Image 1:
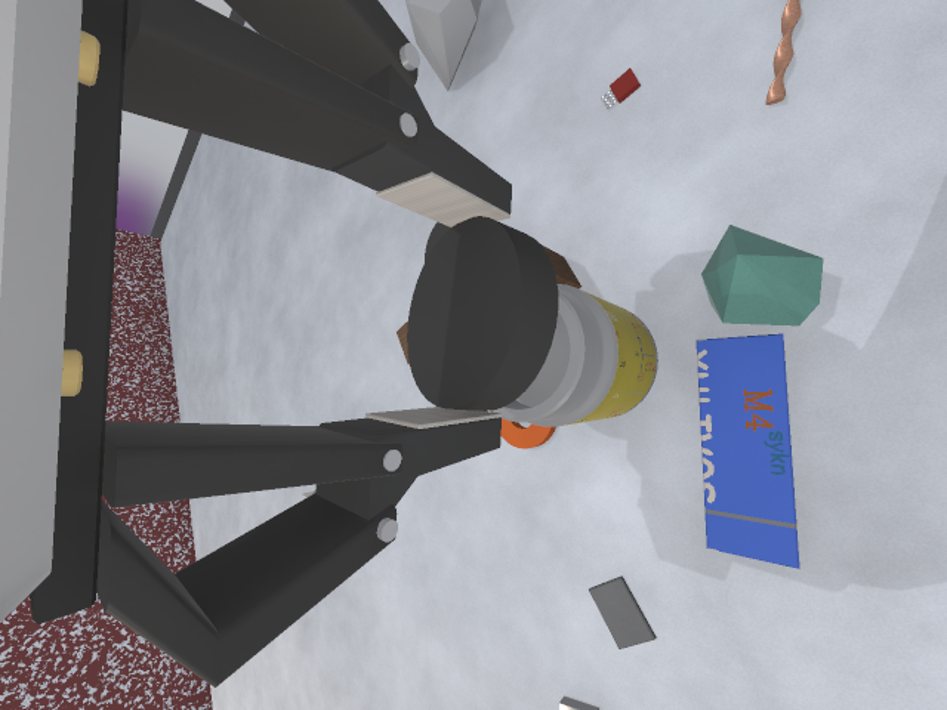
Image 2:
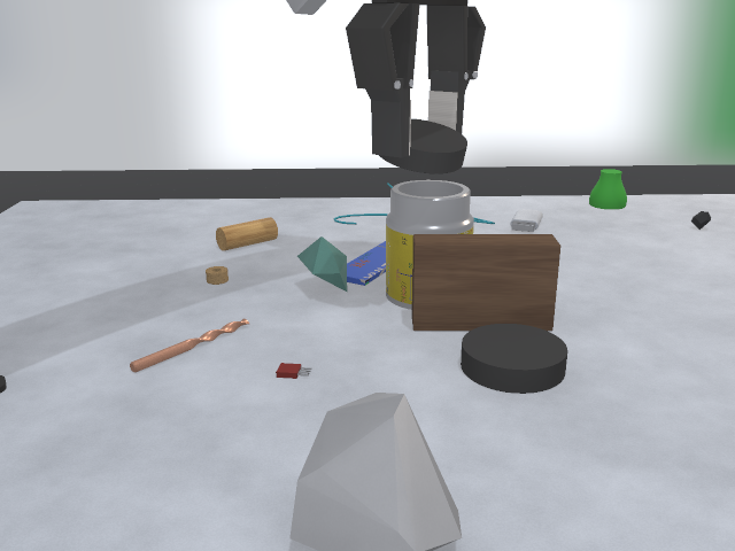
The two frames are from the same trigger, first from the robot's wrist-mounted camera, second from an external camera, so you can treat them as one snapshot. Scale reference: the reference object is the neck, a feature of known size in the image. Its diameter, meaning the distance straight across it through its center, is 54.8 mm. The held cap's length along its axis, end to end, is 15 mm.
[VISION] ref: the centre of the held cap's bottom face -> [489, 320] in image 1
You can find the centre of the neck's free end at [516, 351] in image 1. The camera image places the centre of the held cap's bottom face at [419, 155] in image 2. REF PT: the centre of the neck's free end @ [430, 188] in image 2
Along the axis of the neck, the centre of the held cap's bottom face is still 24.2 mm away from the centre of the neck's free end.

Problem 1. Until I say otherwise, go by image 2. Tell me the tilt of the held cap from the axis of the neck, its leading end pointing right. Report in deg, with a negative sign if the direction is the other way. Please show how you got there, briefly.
Leading end at [419, 155]
10 mm back along its center line: [421, 141]
If it were straight, that would be at [419, 140]
The difference has a component of 2.5 px right
At about 1.51 px/mm, that's 2.5 / 1.51 = 1.7 mm
Its rear end leans asin(1.7 / 10) = 10° that way, so its leading end points left
=> -10
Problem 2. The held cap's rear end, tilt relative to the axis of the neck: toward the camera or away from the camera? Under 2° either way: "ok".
Toward
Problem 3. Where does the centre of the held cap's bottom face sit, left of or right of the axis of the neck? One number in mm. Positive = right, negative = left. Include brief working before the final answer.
Leading end at [419, 155], neck at [430, 188]
Gap along the axis ≈ 24.2 mm
Pushed straight on, it lands at [418, 190]
Its miss has a component of 12.0 px left
Scale that way ≈ 1.46 px/mm
Offset = 12.0 / 1.46 = 8.2 mm
=> -8.2
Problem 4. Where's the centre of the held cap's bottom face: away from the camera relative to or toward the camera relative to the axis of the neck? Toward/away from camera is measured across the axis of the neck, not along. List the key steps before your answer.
Image 2: leading end at [419, 155], neck at [430, 188]
Image 1: leading end at [489, 320], neck at [516, 351]
Let g be the gap along the axis, d the offset away from image 2's camera, and s the offset to the right in image 2
s ≈ -8.2 mm
In image 2 it looks 22.2 mm out along the axis: 0.97 g + 0.24 d = 22.2
In image 1 it looks -8.9 mm across the axis (down is positive): 0.83 d + 0.56 s = -8.9
Solving: g = 24.2 mm, d = -5.2 mm
=> Toward
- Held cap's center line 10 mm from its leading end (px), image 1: [465, 315]
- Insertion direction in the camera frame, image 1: [0.64, 0.06, 0.77]
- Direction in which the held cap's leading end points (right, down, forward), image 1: [0.79, 0.13, 0.60]
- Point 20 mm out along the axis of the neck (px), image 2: [431, 159]
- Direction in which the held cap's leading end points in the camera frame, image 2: [-0.15, 0.84, 0.51]
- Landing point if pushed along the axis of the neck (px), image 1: [528, 328]
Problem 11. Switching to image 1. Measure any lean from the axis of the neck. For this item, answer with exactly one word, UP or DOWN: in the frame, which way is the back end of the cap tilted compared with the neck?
UP
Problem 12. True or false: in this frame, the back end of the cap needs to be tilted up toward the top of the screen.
False
